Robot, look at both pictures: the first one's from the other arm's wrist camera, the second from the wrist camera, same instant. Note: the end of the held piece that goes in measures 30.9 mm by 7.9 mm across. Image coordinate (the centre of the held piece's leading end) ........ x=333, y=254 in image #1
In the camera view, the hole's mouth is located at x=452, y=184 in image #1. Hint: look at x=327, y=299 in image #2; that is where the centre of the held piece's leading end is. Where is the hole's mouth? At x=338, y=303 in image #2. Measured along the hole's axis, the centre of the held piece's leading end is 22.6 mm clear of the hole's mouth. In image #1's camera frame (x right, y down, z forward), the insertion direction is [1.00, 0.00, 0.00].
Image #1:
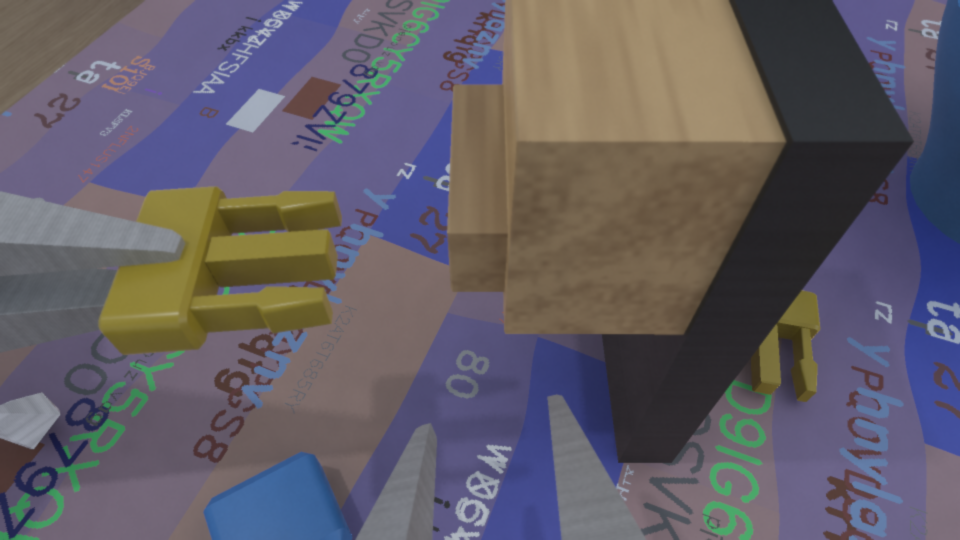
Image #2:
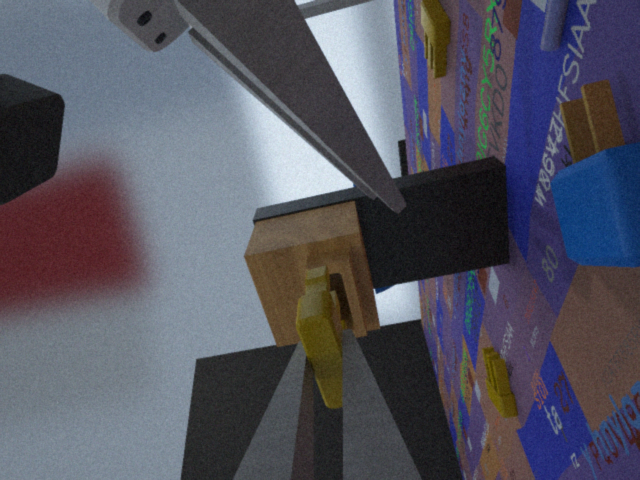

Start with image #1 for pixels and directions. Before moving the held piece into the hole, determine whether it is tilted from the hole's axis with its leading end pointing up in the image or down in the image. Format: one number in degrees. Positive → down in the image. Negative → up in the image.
-4

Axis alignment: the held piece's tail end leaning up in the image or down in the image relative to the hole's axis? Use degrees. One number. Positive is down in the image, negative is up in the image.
4

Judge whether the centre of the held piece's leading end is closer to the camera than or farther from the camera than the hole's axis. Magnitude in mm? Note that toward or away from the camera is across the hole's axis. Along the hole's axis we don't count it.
closer, 13 mm

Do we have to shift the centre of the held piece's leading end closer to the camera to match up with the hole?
no

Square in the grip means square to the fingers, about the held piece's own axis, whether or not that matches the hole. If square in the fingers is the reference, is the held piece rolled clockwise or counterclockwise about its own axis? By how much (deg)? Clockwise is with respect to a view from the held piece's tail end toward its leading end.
0 degrees

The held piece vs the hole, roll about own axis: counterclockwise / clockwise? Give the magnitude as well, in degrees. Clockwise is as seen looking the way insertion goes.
counterclockwise, 3 degrees

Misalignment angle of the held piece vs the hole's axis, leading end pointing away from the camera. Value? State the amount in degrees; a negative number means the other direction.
1

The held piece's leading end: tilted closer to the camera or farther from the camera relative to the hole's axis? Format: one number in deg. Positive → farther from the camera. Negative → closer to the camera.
1

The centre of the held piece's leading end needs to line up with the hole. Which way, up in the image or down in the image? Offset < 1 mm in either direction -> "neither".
up

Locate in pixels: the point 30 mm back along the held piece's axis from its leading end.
x=177, y=265

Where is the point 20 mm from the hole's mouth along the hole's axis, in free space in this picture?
x=358, y=184

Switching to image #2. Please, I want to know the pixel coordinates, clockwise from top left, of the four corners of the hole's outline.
x=319, y=276, x=340, y=272, x=355, y=329, x=335, y=333

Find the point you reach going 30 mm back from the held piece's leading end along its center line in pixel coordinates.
x=328, y=348

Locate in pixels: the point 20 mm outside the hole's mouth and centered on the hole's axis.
x=339, y=333

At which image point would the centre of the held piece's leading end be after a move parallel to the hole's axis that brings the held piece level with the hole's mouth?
x=327, y=268

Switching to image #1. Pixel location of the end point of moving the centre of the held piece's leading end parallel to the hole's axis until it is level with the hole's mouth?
x=449, y=254

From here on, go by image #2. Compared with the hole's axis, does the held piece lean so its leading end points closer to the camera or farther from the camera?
farther

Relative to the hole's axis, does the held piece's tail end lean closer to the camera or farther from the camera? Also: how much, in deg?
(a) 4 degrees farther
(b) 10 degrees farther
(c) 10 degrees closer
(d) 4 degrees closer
d
